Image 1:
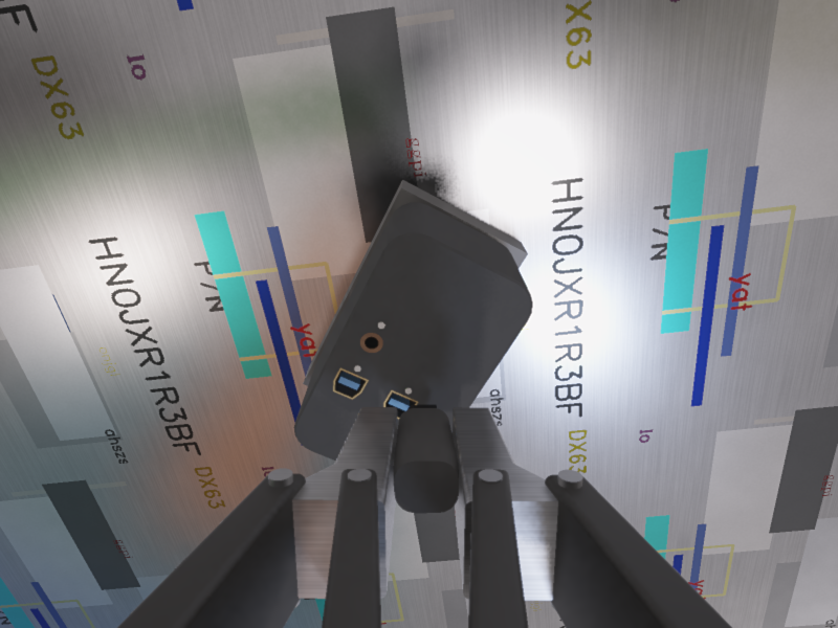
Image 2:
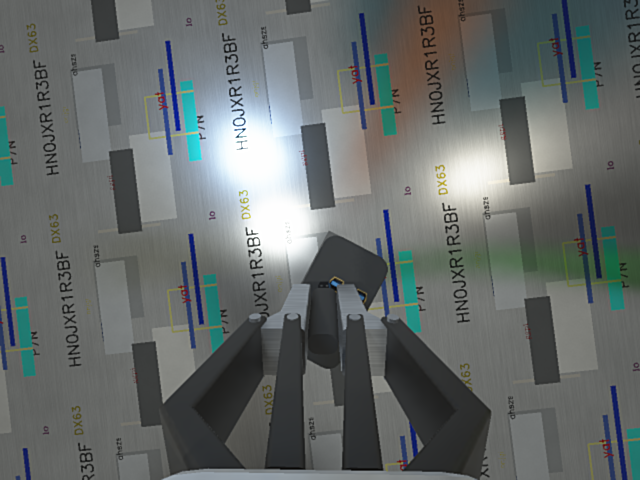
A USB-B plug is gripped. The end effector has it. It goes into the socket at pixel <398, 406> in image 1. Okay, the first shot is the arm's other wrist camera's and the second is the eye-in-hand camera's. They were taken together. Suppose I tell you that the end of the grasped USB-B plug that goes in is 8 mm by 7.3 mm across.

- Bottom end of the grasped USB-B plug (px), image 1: (423, 416)
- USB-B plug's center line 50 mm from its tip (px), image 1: (426, 483)
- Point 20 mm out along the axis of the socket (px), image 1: (396, 447)
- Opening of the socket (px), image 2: (336, 284)
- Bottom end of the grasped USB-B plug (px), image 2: (324, 286)
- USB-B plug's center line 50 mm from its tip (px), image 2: (322, 341)
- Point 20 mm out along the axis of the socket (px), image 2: (337, 290)
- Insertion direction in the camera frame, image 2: [0.02, 0.00, 1.00]
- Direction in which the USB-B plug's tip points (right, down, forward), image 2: [0.03, -0.34, 0.94]
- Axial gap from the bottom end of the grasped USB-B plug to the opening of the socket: 5 mm
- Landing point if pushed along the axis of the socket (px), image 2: (324, 284)
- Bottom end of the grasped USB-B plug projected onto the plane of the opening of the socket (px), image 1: (423, 406)
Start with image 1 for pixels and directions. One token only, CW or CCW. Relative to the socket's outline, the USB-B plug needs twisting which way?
CW
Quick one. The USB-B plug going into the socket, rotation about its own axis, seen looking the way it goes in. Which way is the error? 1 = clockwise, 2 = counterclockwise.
2
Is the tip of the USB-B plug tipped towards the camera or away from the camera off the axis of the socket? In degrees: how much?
Away, 20 deg
